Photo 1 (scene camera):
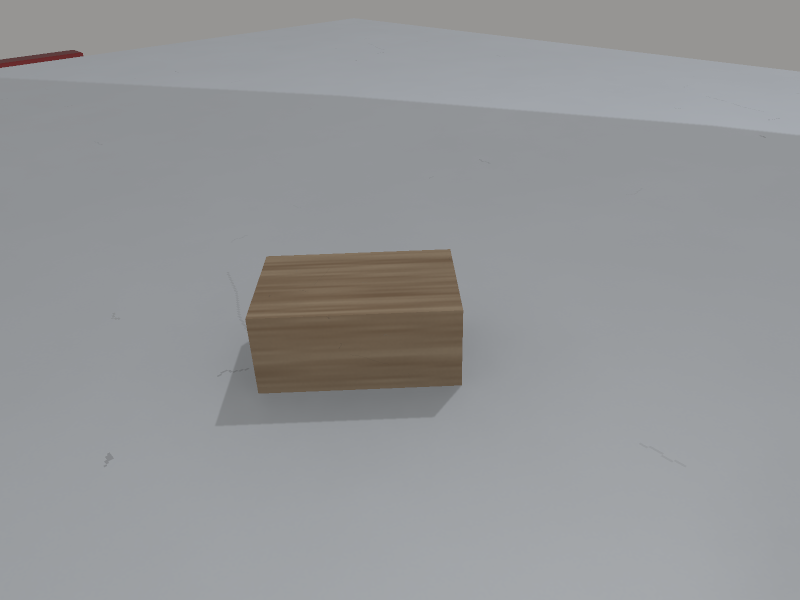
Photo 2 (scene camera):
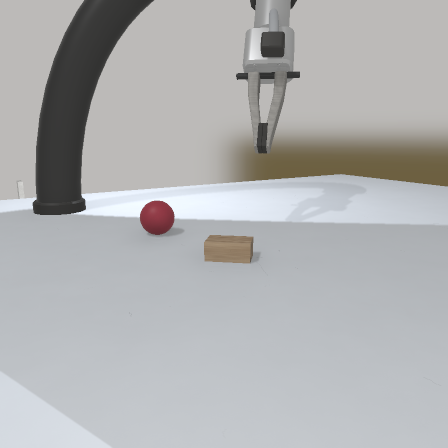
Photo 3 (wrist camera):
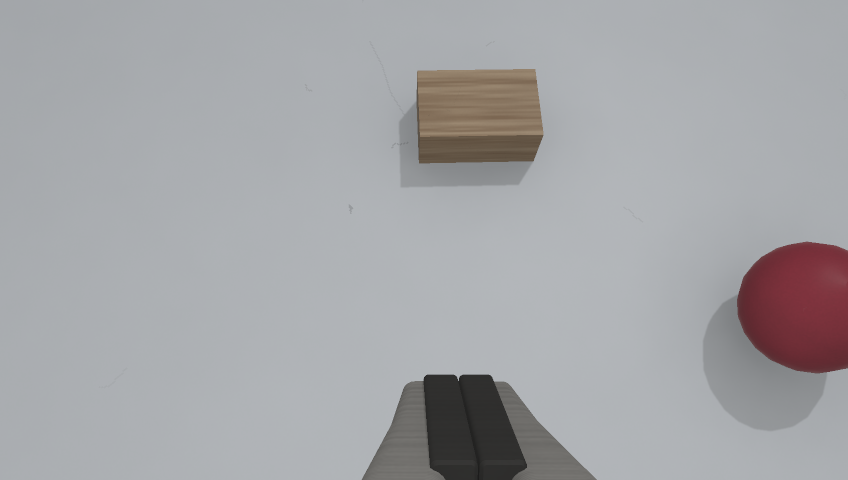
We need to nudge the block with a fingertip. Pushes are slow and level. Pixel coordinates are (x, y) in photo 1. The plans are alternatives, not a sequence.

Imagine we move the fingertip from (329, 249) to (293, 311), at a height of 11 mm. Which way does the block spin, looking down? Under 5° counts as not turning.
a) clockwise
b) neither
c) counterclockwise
c

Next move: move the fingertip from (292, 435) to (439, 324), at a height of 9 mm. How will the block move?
It slides, and turns counterclockwise by about 30° (seen from above).

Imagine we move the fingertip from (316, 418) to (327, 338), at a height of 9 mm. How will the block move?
It slides, and turns clockwise by about 15° (seen from above).

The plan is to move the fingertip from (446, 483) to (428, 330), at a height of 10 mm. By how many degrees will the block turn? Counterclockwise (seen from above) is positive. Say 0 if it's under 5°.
32

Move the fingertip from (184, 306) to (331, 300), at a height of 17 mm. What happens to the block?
It slides along with almost no turn.

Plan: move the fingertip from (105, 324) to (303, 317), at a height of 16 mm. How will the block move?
It slides, and turns counterclockwise by about 5° (seen from above).

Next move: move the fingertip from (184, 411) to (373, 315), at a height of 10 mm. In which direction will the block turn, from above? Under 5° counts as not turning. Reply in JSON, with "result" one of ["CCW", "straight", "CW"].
{"result": "CW"}

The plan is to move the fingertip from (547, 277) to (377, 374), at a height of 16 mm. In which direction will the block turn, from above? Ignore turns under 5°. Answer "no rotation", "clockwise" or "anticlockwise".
clockwise

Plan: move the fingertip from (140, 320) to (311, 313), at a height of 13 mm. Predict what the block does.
It slides along with almost no turn.

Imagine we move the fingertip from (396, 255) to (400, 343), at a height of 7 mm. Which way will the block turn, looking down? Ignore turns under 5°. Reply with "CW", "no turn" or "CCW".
CW

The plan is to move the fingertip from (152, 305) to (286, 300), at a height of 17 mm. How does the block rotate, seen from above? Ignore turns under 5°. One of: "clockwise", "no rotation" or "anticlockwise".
no rotation
